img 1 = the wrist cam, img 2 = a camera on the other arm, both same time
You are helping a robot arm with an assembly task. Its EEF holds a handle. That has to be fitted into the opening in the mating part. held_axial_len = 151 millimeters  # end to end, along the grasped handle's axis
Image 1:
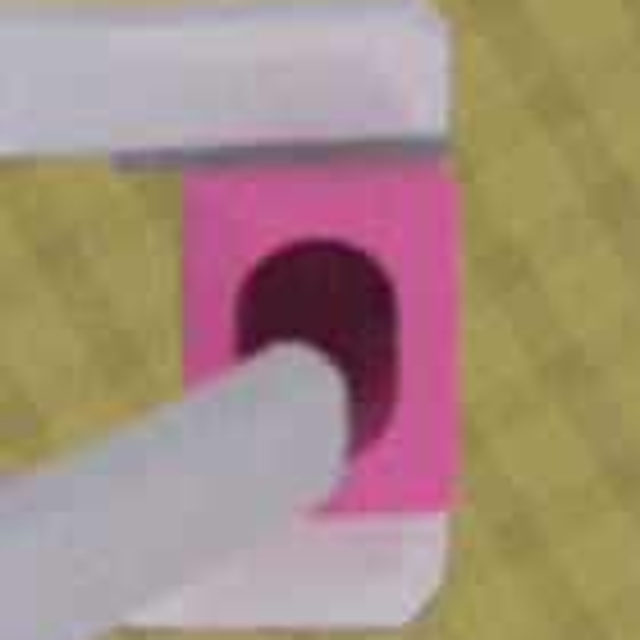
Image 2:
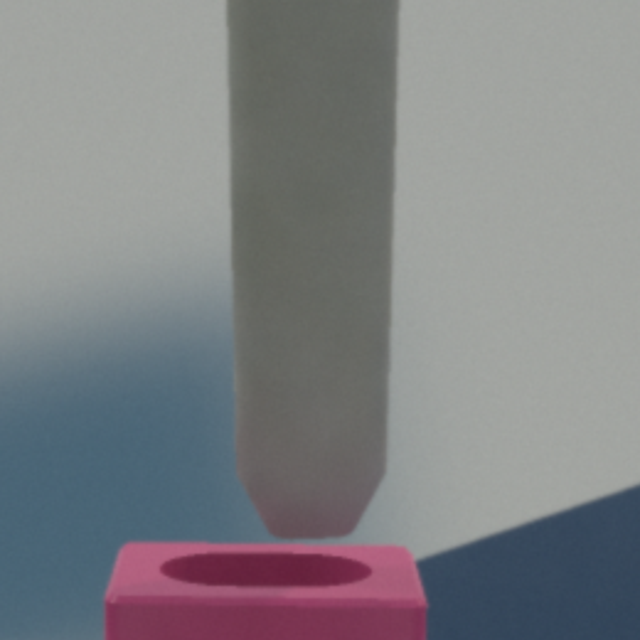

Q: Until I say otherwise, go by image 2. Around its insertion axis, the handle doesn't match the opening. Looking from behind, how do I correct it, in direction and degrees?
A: Clockwise by 3.5°
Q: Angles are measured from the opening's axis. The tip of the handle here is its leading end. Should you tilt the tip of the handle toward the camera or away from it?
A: toward
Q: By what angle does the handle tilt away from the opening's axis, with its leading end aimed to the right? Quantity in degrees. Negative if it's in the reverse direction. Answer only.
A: 1.0
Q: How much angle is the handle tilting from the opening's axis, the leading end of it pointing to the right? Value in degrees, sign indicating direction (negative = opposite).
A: 1.0
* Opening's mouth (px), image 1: (316, 353)
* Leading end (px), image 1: (319, 412)
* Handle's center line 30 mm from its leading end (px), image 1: (105, 531)
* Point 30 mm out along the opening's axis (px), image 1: (313, 479)
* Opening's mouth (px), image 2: (265, 569)
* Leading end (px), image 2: (311, 526)
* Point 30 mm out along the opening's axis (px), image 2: (272, 59)
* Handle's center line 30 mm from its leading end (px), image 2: (313, 39)
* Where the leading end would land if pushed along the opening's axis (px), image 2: (310, 569)
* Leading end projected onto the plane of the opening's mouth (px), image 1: (319, 401)
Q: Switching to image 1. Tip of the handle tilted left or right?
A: Right
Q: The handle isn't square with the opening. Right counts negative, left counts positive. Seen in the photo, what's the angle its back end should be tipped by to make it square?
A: -19.2°
